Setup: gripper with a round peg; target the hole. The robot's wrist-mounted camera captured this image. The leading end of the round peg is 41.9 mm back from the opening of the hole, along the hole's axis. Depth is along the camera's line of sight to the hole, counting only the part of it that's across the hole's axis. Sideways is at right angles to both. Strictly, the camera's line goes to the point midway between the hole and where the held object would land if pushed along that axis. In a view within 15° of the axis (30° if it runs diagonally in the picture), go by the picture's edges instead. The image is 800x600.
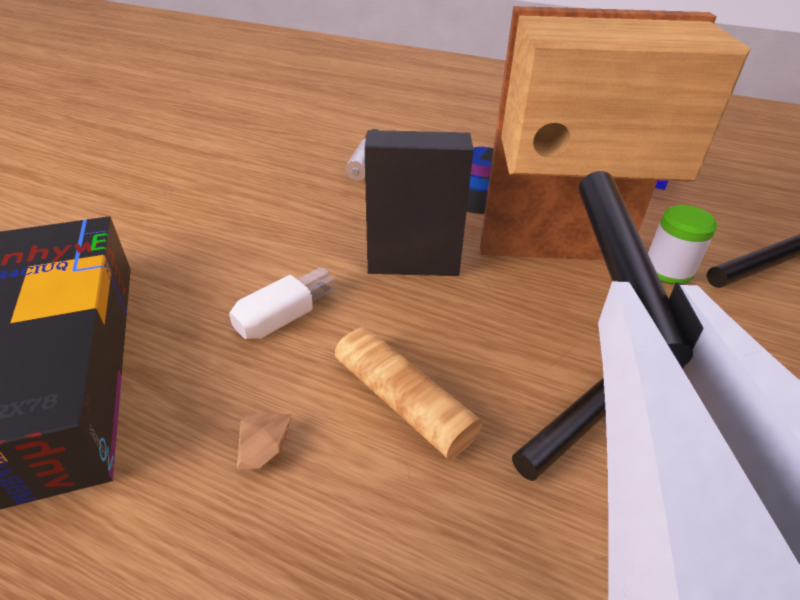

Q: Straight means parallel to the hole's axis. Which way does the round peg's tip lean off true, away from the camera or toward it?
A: Toward

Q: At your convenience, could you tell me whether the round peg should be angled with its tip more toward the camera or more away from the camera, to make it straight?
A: Away

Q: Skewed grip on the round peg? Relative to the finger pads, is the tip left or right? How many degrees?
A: 2° left

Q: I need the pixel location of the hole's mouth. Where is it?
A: [551, 140]

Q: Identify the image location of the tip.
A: [596, 185]

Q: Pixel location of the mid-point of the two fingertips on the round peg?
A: [644, 301]

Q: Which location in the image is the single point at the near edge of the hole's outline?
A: [545, 125]

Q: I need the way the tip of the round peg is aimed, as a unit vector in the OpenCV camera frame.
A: [0.02, -0.71, 0.70]

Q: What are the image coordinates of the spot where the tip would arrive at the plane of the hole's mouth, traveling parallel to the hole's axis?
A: [570, 130]
